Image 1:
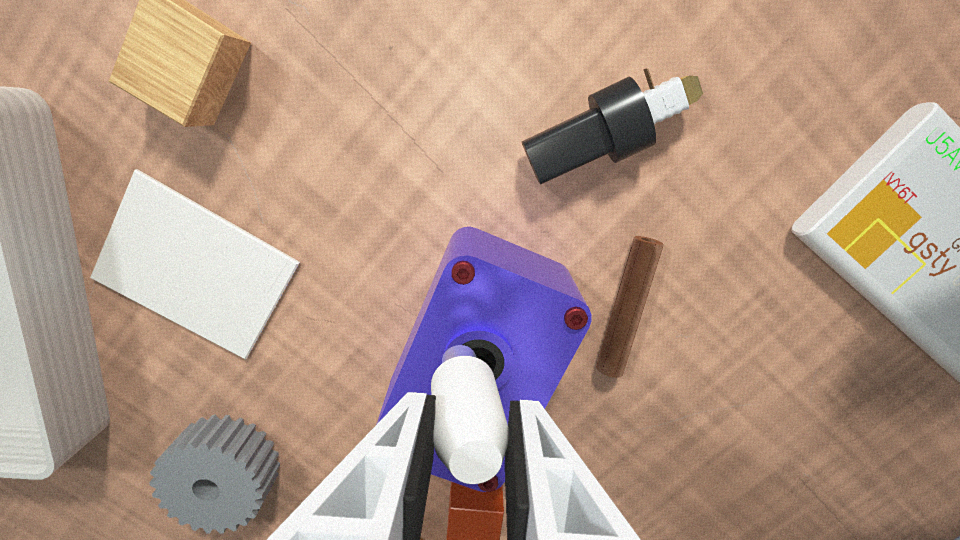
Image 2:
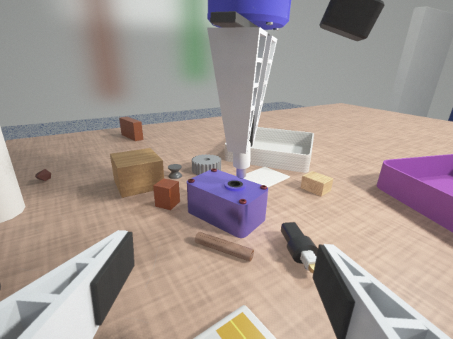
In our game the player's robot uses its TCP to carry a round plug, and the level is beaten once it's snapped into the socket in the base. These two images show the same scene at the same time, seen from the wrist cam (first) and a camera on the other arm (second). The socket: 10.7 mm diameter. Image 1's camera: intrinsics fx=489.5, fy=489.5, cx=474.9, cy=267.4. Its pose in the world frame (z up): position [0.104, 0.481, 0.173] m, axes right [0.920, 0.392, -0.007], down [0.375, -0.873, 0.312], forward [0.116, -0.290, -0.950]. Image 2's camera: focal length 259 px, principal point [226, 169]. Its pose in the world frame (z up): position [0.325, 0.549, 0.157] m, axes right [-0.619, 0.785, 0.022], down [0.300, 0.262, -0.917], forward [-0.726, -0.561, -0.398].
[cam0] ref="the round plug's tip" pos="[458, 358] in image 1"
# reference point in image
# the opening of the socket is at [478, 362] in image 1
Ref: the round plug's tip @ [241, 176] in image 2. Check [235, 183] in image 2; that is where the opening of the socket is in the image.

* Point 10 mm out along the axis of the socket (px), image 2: [235, 174]
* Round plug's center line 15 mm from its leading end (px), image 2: [241, 163]
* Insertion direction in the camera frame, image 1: [0.01, -0.31, 0.95]

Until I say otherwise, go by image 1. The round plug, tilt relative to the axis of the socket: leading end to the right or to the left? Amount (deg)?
Left, 7 degrees

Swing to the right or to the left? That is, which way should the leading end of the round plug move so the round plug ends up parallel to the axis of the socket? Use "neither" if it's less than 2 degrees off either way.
Right
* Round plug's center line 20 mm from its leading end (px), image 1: [465, 397]

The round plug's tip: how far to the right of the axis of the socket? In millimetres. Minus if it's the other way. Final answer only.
-5.9

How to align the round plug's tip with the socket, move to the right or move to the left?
Right
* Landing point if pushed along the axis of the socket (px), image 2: [241, 182]
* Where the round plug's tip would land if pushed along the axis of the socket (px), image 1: [459, 348]
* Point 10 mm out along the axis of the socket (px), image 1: [478, 380]

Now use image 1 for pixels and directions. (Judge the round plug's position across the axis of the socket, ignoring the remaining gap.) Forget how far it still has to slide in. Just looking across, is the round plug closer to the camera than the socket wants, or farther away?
closer

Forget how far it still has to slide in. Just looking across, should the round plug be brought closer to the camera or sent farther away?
farther away

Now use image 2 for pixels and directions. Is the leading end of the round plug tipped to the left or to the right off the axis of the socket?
Right

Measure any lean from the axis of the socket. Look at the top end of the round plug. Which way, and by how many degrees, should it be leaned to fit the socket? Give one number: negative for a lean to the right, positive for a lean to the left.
-2°

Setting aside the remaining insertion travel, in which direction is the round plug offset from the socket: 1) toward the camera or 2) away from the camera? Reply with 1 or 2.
2

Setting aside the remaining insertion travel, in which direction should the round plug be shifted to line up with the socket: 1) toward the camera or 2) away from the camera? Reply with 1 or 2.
1
